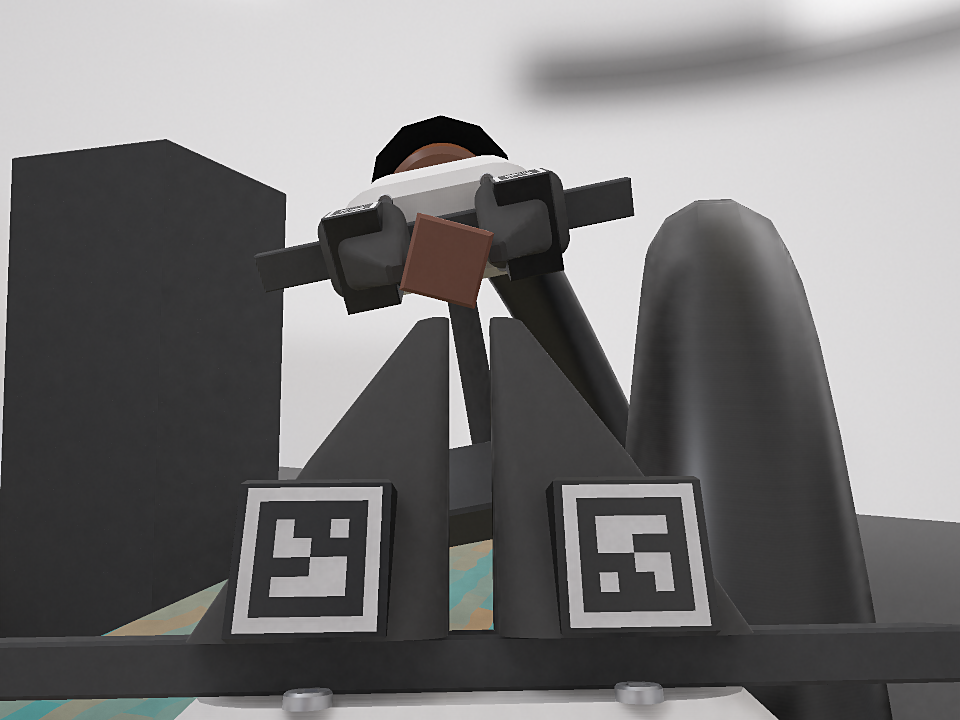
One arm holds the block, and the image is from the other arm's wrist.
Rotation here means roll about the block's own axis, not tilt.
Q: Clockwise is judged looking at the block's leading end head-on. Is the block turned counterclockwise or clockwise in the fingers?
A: Clockwise
